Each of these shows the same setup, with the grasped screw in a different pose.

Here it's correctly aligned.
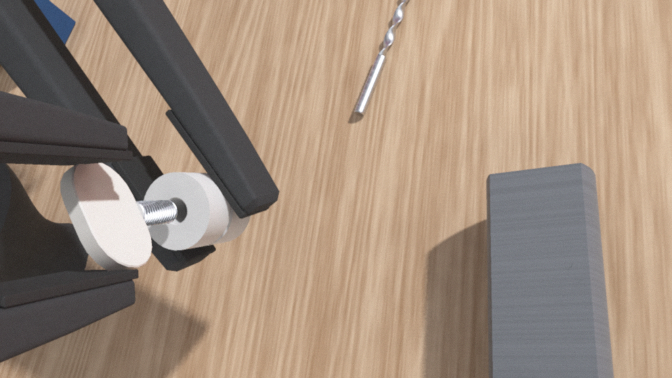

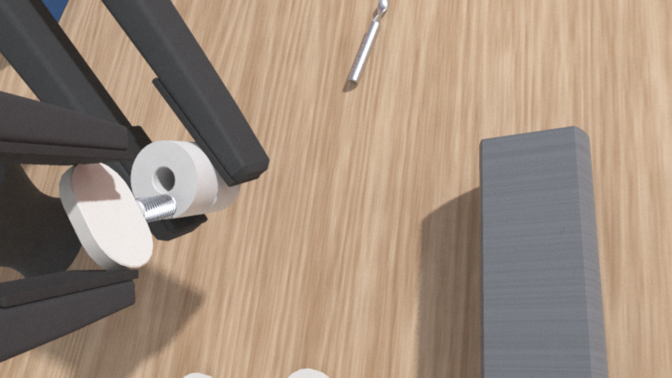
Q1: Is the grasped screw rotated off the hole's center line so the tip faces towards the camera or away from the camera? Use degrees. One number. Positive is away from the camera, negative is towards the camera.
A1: 1

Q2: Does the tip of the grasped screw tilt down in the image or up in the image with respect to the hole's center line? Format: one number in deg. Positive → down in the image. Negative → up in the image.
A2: -2

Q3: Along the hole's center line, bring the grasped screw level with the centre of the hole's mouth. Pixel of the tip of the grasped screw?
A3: (171, 205)

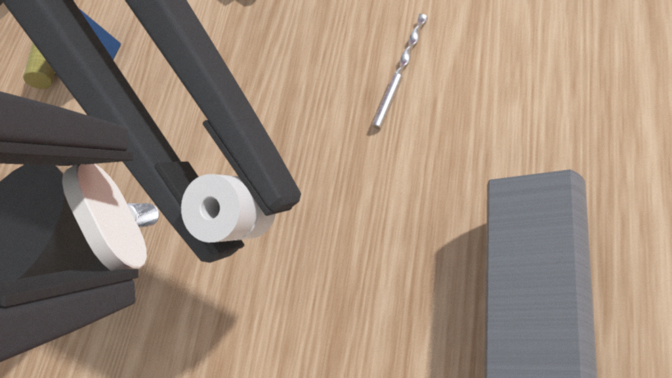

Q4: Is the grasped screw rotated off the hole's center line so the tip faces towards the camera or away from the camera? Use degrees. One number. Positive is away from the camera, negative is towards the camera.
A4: 15

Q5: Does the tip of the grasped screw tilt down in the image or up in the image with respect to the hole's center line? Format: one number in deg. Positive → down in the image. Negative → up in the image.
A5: -1

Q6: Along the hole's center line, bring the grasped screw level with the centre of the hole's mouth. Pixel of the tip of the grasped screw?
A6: (209, 213)

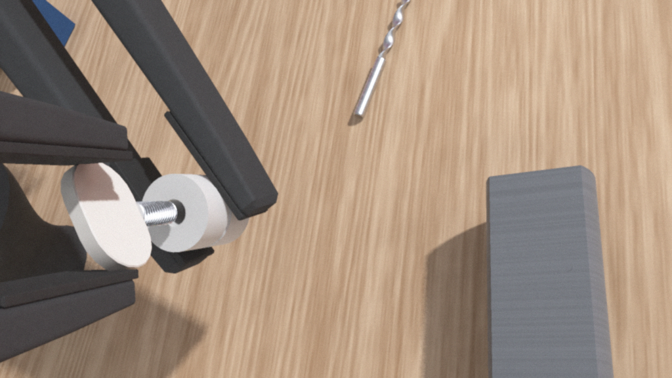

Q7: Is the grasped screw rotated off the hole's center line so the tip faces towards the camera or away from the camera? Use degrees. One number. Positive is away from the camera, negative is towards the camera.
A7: 0

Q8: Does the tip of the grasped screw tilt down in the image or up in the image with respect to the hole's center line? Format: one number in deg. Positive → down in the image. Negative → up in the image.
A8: 0

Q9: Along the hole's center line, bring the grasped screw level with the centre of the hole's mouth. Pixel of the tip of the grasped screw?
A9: (173, 212)
